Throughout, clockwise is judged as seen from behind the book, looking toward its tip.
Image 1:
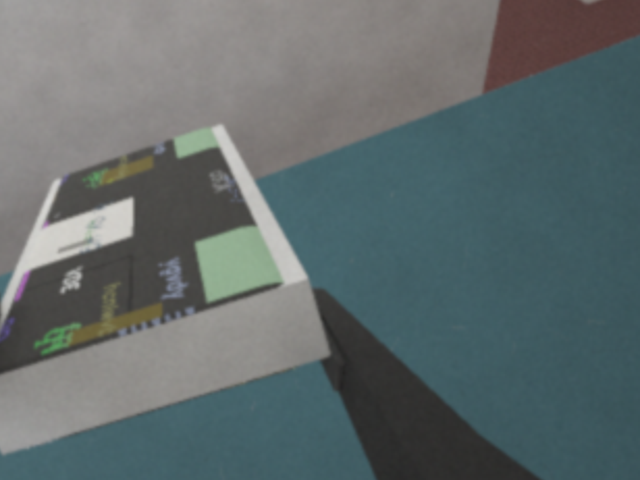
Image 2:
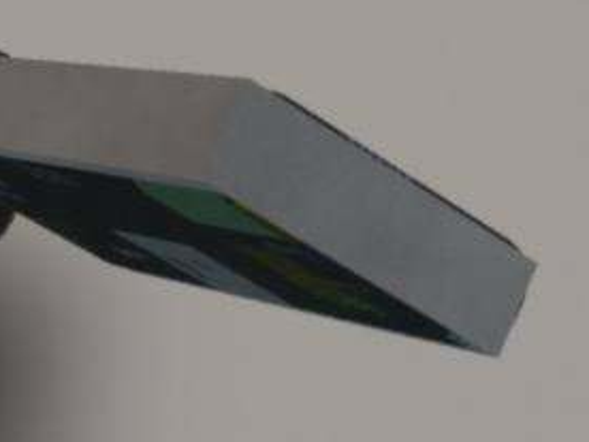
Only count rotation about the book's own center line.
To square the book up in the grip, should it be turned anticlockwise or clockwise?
clockwise
